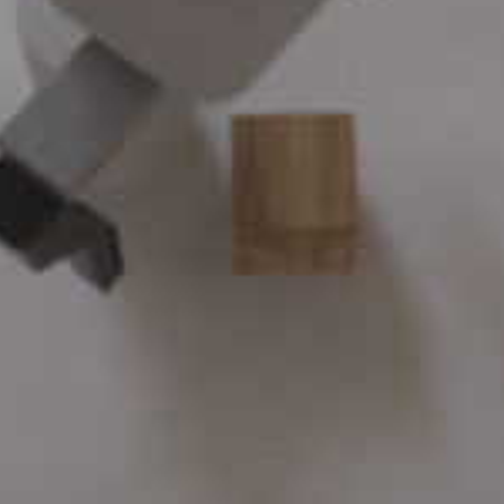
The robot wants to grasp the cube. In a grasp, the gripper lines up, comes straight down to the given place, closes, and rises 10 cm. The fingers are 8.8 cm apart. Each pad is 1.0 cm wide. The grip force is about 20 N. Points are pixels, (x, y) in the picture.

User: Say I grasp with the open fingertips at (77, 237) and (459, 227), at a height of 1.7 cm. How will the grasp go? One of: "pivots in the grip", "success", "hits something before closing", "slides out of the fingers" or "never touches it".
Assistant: success
